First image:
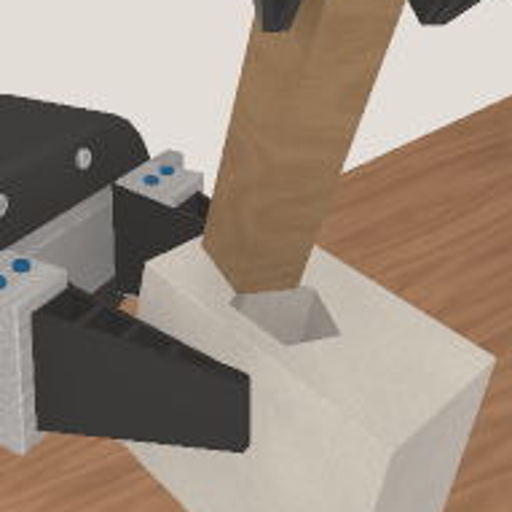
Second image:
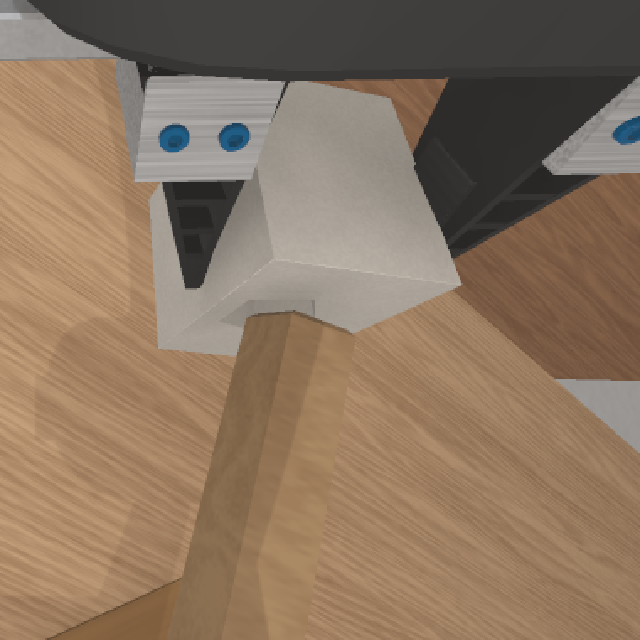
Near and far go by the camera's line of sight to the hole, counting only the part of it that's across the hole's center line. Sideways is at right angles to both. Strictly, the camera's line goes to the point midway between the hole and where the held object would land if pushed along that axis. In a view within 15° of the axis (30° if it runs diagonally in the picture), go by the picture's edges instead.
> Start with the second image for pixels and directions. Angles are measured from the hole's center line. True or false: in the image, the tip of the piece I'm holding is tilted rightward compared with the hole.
True

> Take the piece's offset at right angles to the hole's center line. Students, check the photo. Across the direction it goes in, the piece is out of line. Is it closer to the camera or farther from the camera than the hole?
Closer

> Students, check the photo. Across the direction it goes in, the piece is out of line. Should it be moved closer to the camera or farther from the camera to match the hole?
Farther

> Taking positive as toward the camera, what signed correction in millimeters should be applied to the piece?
-6.7 mm

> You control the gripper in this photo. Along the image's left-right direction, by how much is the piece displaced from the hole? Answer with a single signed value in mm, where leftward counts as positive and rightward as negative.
-5.2 mm

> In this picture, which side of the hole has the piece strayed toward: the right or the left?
It has strayed toward the right.

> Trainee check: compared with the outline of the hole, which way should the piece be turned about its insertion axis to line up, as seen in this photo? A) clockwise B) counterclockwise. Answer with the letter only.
B

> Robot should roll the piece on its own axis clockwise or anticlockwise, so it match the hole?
anticlockwise

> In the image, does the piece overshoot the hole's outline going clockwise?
Yes.
